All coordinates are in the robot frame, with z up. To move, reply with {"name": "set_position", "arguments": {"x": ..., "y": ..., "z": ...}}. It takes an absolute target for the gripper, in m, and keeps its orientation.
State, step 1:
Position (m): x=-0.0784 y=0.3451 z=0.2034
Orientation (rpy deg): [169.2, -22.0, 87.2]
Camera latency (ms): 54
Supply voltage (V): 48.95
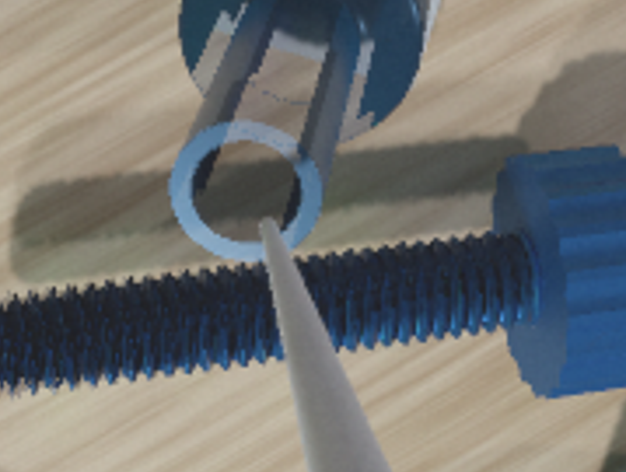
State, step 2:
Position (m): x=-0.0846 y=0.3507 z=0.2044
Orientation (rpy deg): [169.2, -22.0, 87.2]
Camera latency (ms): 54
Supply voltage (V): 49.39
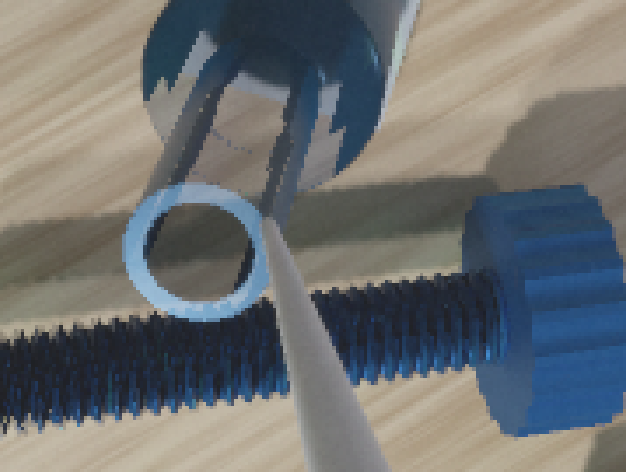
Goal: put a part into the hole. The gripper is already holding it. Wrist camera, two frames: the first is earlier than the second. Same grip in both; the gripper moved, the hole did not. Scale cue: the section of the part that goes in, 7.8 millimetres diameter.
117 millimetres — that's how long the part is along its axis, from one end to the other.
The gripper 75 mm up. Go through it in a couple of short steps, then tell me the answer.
Now at x=-0.0846 y=0.3507 z=0.2044
Move by x=0.0000 y=0.0000 z=0.0750
x: -0.0846 + 0.0000 = -0.0846
y: 0.3507 + 0.0000 = 0.3507
z: 0.2044 + 0.0750 = 0.2794
Answer: {"name": "set_position", "arguments": {"x": -0.0846, "y": 0.3507, "z": 0.2794}}
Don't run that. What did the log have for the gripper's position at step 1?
x=-0.0784 y=0.3451 z=0.2034
